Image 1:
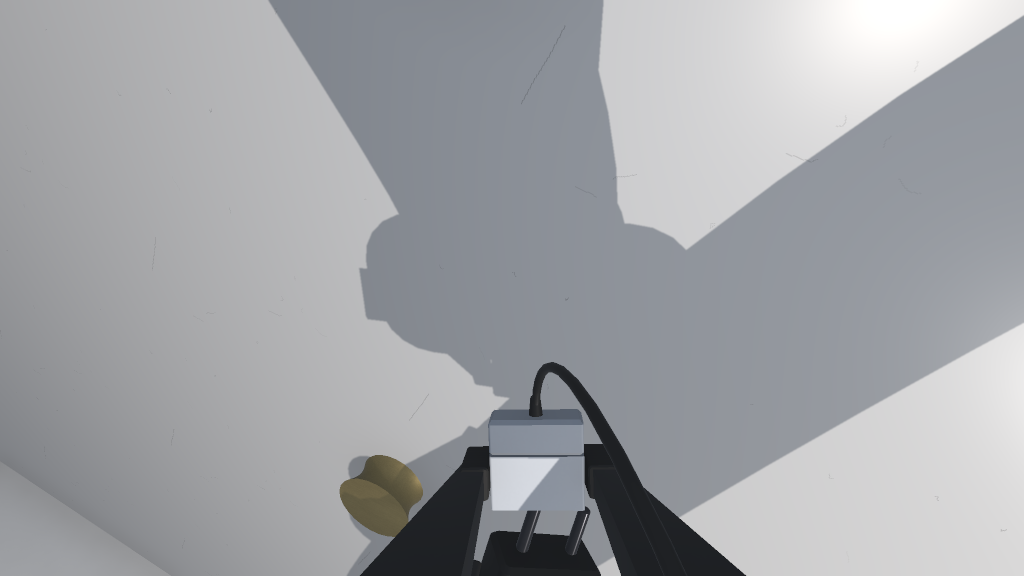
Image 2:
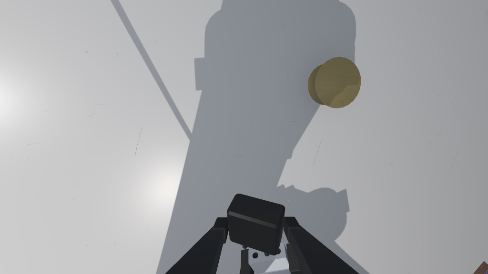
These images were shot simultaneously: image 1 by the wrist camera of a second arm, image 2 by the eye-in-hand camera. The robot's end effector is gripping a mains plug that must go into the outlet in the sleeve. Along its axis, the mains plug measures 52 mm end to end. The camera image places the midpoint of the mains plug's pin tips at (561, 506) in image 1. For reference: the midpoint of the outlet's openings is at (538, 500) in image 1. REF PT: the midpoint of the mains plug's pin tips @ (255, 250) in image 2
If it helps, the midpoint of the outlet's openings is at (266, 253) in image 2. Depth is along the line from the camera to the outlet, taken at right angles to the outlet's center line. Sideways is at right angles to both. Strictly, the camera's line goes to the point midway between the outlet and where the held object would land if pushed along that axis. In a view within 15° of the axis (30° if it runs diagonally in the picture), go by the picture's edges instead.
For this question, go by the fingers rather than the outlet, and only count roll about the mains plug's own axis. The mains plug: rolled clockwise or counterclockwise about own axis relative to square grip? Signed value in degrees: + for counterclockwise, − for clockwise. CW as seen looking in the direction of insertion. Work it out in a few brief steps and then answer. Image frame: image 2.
Across its tip, its midline runs from (242, 245) to (269, 254)
Square in the fingers, that would run from (241, 250) to (269, 250)
So it's rolled about 20° clockwise
So: -20
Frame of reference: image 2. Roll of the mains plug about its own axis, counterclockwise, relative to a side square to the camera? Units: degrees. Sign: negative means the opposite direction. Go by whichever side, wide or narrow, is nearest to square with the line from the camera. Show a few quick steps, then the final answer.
Across its tip, its midline runs from (242, 245) to (269, 254)
Square to the camera, that would run from (241, 249) to (270, 250)
So it's rolled about 18° clockwise
So: -18
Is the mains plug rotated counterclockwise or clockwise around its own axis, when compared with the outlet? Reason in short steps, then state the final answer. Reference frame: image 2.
Across its tip, its midline runs from (242, 245) to (269, 254)
Matched to the outlet, that would run from (241, 250) to (269, 250)
So it's rolled about 20° clockwise
So: Clockwise
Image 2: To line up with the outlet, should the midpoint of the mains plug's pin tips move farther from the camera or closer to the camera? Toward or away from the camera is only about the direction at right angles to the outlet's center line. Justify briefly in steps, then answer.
Image 2: tip at (255, 250), outlet at (266, 253)
Image 1: tip at (561, 506), outlet at (538, 500)
Let g be the gap along the axis, d the offset away from image 2's camera, and s the offset to the right in image 2
s ≈ -6.1 mm
In image 2 it looks 6.3 mm out along the axis: 0.52 g + 0.86 d + 0.02 s = 6.3
In image 1 it looks 2.0 mm out along the axis: 0.87 g - 0.44 d - 0.23 s = 2.0
Solving: g = 3.4 mm, d = 5.4 mm
So: Closer
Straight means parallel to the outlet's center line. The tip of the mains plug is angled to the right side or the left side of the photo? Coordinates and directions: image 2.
It is angled to the left side.
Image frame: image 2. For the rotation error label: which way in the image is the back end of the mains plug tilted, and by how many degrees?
Right, 17°
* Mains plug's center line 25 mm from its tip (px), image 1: (540, 568)
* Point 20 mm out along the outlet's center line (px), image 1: (539, 555)
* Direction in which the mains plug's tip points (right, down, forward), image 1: [0.29, -0.95, -0.14]
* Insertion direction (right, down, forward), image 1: [-0.03, -0.99, -0.10]
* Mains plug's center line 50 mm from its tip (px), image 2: (256, 210)
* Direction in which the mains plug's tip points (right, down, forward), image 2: [0.02, 0.84, 0.55]
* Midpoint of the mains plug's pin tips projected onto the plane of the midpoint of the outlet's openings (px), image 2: (257, 252)
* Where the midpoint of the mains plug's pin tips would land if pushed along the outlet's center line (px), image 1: (560, 497)
